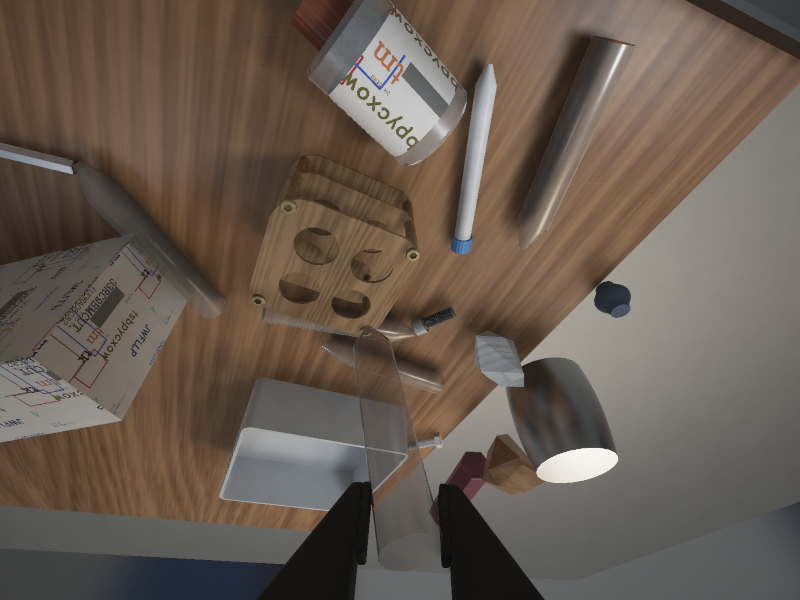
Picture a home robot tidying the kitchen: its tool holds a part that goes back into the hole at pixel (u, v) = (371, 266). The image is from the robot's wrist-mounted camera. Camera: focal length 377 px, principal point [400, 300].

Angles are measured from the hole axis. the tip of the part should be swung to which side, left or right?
right
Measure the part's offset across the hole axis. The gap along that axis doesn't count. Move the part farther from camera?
No
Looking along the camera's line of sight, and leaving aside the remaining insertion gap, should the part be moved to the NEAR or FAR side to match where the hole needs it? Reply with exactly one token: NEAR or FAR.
NEAR
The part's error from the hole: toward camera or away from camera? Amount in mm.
Away from camera, 24.8 mm.
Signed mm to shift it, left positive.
-0.9 mm
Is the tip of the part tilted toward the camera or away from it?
away
